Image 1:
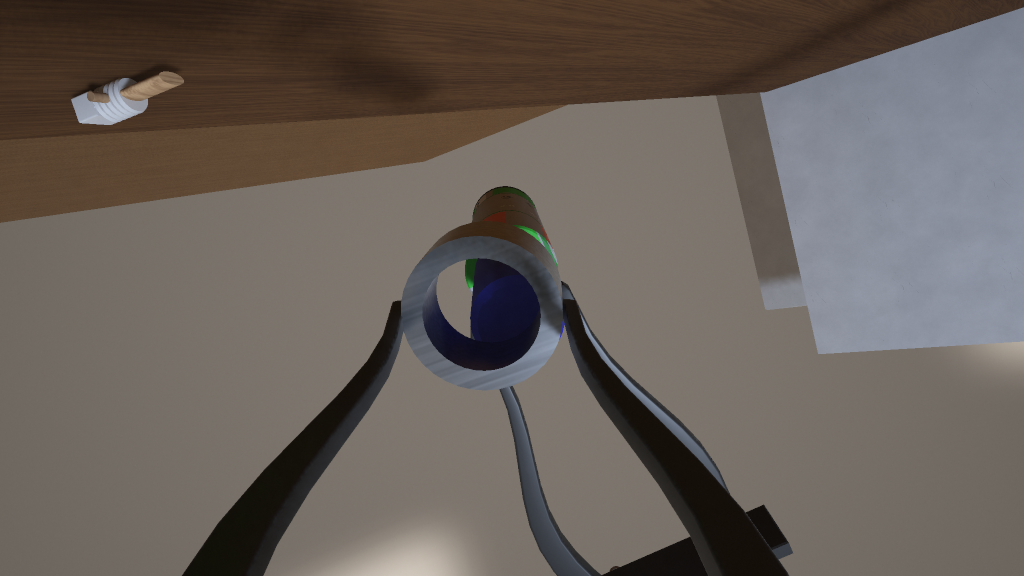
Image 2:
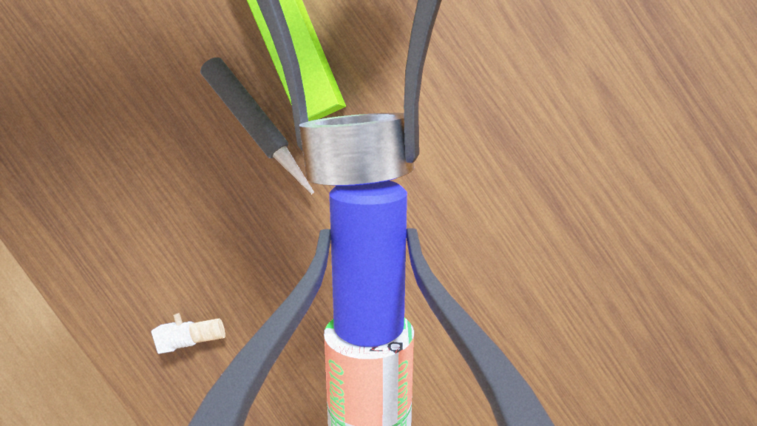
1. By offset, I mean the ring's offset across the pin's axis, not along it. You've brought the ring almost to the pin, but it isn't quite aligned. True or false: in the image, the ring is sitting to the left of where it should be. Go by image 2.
True

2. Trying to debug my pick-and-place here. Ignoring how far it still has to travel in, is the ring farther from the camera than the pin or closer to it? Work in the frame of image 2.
Farther

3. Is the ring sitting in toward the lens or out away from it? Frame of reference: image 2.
out

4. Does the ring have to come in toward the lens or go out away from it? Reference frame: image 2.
in

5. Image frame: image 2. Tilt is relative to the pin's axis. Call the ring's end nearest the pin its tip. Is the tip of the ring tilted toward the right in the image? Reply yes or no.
yes

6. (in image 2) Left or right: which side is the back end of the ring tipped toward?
Left

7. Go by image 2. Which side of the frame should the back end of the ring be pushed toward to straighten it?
Right

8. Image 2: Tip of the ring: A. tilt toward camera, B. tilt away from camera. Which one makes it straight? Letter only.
B

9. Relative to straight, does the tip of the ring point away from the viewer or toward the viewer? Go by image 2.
toward
